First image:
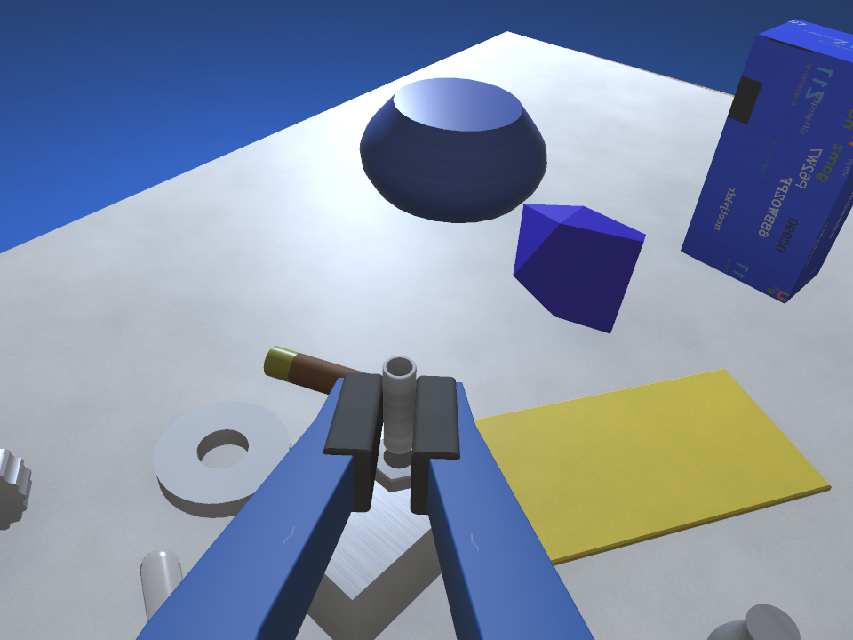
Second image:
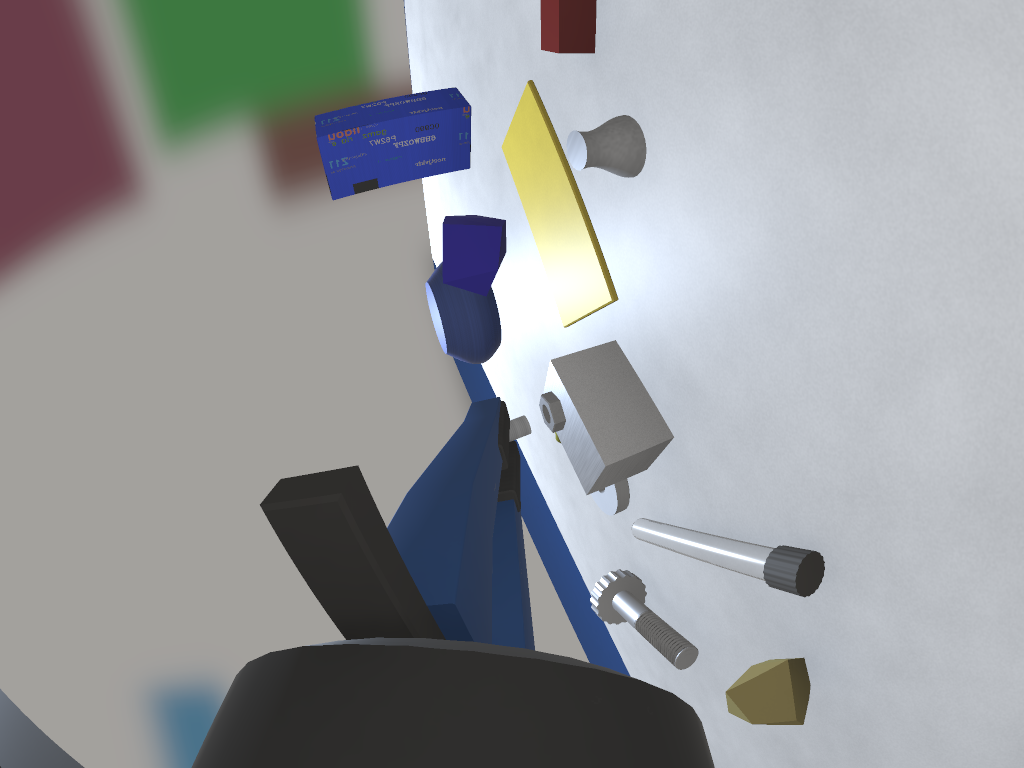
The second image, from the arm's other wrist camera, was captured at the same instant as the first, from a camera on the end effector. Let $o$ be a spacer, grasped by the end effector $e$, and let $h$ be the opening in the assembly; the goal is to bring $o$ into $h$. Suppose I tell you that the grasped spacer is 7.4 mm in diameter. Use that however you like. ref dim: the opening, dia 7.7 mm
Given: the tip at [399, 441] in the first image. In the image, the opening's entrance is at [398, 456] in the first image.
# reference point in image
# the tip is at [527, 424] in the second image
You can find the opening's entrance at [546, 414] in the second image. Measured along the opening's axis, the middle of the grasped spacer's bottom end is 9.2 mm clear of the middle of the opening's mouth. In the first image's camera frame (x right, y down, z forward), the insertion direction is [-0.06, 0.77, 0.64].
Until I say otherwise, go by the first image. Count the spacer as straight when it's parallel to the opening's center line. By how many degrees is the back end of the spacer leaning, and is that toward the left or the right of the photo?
2°, toward the left.
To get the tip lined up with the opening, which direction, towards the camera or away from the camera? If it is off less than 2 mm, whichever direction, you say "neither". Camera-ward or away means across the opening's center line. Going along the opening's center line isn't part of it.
away
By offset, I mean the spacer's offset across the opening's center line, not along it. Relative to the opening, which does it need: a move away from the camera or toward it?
away
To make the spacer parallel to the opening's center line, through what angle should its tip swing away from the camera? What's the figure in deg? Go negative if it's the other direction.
-1
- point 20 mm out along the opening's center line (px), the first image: [401, 400]
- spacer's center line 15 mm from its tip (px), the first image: [399, 398]
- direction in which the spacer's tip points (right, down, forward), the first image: [-0.03, 0.76, 0.65]
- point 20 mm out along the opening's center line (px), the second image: [497, 430]
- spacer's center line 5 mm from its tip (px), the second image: [514, 429]
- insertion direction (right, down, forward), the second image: [0.93, -0.29, 0.23]
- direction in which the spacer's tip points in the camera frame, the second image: [0.92, -0.33, 0.24]
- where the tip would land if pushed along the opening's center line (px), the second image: [549, 416]
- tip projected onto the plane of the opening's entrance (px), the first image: [397, 466]
